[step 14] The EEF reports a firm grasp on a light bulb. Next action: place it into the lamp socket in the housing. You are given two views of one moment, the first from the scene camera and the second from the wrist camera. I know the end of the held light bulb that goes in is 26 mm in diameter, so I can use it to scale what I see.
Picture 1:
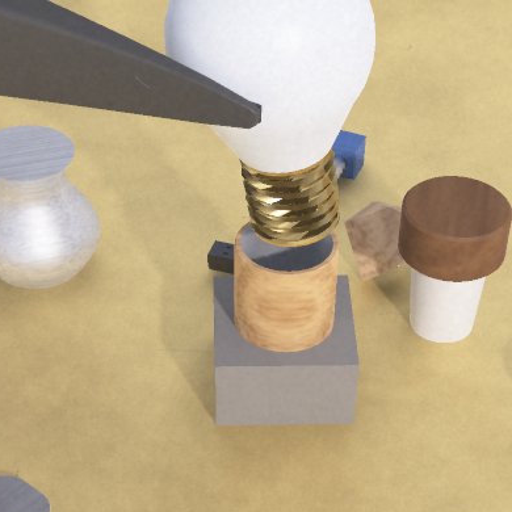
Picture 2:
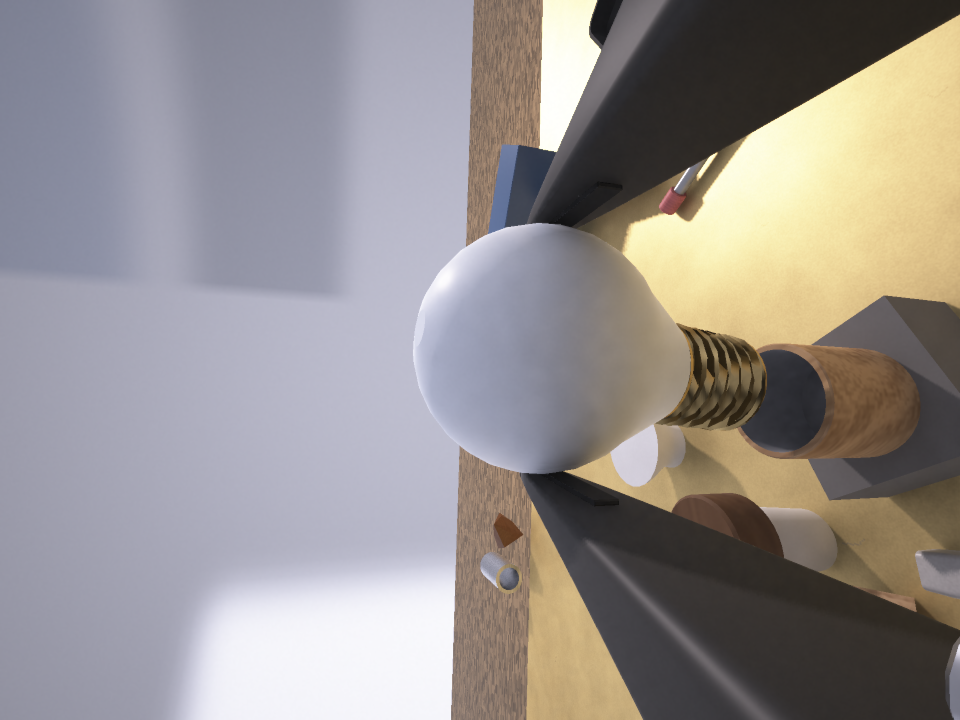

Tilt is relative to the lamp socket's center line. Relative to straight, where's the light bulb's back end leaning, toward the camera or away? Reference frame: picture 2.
It's leaning toward the camera.

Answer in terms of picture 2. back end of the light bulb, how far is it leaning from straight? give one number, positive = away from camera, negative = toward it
-7°

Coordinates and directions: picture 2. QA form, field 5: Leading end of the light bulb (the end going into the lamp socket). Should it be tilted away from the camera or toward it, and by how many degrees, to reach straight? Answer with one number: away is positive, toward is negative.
-7°

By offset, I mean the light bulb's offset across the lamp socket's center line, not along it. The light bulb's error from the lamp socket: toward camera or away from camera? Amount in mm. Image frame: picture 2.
Away from camera, 4.5 mm.

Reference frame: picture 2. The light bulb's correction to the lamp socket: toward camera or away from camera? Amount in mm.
Toward camera, 4.5 mm.

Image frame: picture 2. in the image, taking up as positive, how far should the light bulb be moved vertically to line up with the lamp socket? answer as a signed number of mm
-3.9 mm

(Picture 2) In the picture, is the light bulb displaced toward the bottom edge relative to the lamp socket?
No

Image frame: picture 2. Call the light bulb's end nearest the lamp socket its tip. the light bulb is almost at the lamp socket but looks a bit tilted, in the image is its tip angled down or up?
its tip is angled down.

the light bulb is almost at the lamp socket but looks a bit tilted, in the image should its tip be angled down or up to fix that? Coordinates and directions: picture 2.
its tip should be angled up.

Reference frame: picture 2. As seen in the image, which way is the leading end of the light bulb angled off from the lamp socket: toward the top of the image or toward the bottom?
bottom
